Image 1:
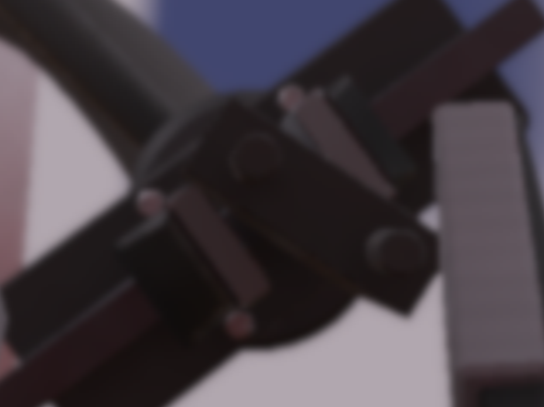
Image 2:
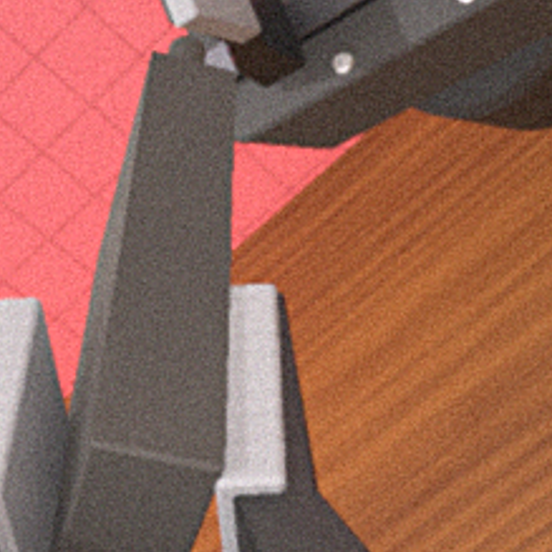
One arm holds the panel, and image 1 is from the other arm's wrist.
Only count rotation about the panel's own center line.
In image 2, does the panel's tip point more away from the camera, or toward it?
away
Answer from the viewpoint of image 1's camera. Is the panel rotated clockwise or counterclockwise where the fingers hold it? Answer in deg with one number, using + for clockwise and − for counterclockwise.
-20
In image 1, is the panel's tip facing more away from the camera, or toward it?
toward
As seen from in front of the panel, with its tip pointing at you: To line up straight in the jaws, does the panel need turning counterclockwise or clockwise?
clockwise
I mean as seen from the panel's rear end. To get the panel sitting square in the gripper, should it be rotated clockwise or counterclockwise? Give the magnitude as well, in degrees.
counterclockwise, 20°
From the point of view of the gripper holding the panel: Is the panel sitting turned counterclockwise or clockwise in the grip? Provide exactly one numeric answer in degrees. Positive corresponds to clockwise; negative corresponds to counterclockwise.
20
